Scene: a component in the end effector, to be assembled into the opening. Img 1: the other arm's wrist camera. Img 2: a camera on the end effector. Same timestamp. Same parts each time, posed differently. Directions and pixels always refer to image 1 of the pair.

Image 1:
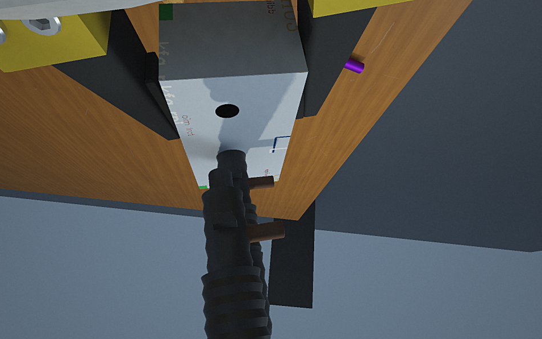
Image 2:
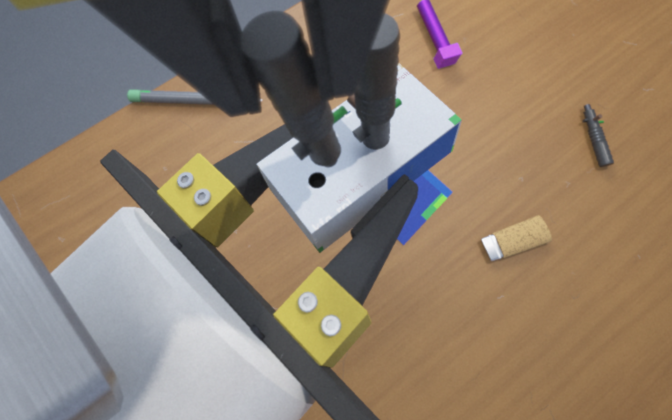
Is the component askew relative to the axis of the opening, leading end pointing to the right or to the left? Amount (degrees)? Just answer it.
2° left
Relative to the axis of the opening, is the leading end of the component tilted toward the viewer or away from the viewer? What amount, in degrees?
6° away

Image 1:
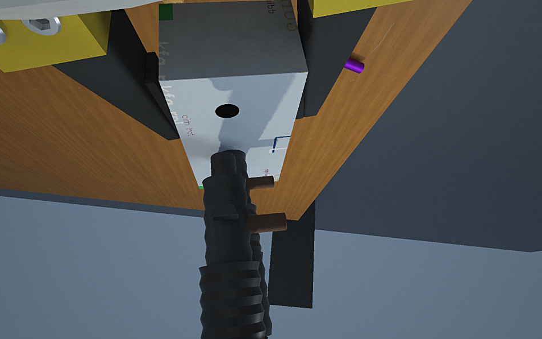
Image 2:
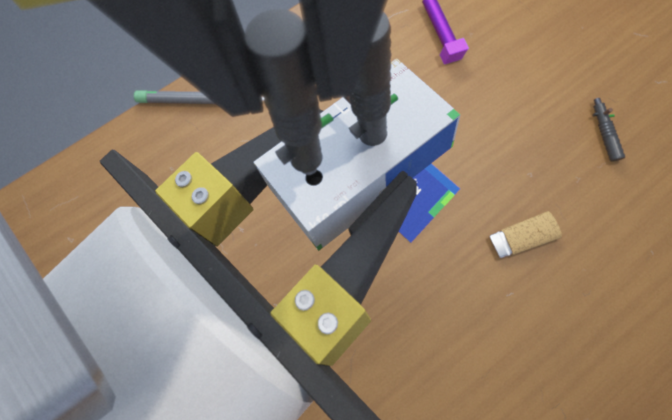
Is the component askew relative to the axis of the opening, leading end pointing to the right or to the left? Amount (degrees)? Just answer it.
1° right
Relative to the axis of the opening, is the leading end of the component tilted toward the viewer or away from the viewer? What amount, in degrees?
3° toward

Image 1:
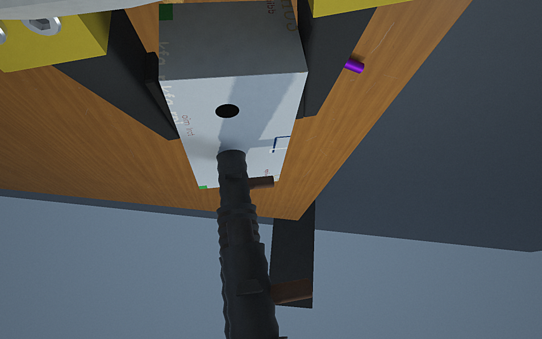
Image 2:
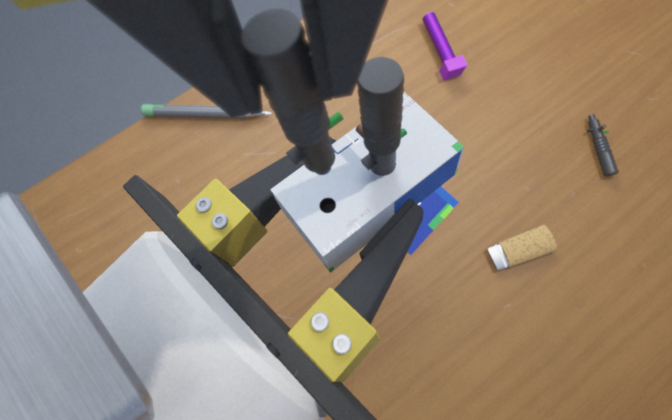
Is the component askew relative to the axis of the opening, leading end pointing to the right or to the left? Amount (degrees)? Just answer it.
2° left
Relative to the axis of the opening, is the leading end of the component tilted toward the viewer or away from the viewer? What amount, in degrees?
2° away

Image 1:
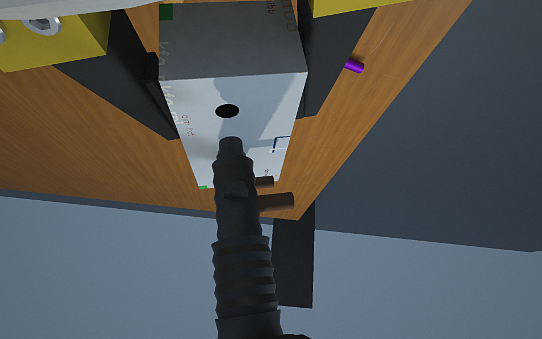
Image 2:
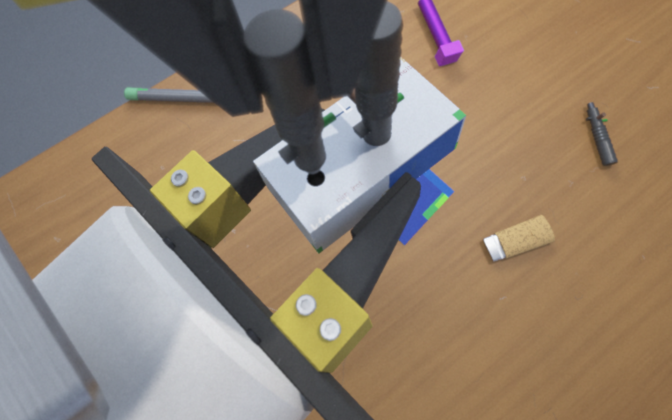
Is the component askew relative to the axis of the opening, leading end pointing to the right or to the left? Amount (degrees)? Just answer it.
0°
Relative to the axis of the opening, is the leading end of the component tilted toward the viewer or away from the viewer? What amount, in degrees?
0°

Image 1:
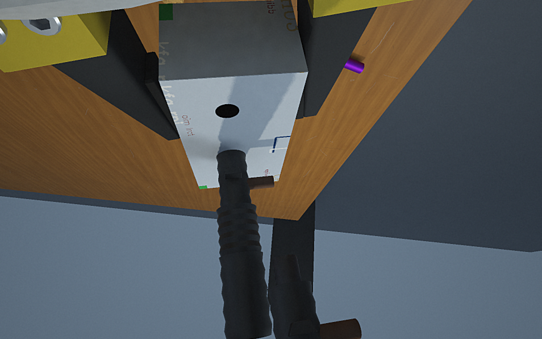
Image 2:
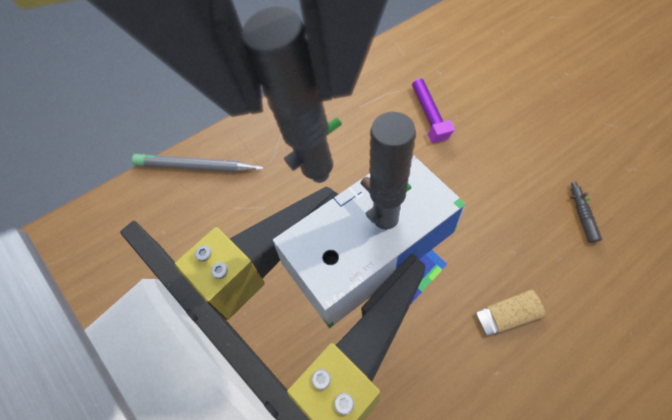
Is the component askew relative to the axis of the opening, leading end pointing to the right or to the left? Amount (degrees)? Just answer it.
1° left
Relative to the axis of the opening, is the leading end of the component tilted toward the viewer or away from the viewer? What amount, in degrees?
6° away

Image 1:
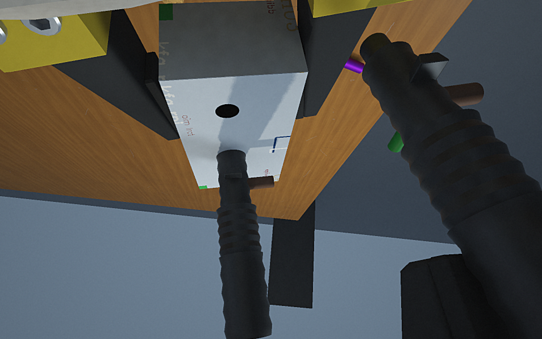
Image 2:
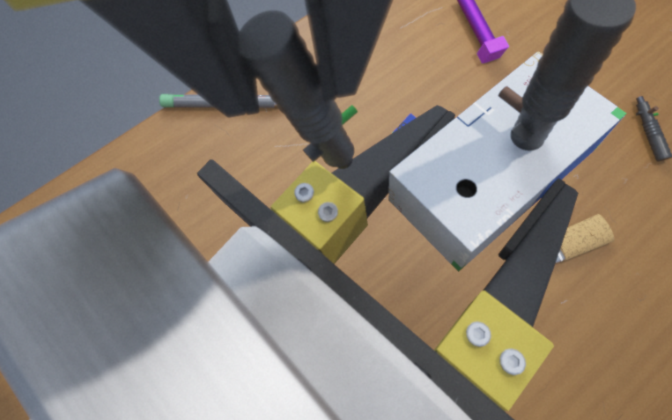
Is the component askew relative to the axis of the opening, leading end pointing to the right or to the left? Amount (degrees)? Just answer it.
9° left
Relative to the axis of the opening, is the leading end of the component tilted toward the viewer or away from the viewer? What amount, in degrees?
7° away
